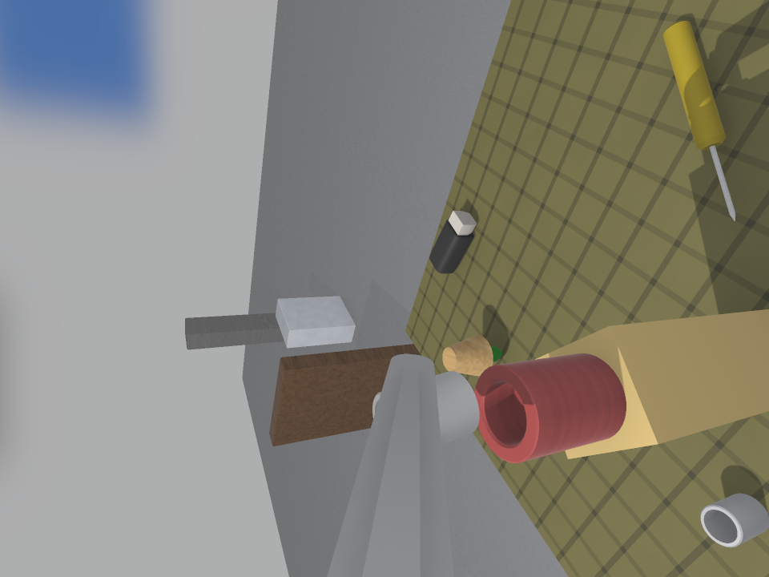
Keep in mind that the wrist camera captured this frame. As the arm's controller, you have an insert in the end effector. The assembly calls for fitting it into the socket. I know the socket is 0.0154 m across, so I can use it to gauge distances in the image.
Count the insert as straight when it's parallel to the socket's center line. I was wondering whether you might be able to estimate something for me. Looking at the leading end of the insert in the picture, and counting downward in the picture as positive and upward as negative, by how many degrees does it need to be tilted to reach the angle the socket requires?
+7°
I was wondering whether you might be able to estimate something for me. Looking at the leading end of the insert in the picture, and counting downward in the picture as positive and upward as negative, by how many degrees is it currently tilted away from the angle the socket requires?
-7°
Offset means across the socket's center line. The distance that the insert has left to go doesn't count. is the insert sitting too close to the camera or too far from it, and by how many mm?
too far from the camera, 1 mm
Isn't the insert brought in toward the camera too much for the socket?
No
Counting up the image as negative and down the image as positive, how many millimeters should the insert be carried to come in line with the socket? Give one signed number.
+4 mm
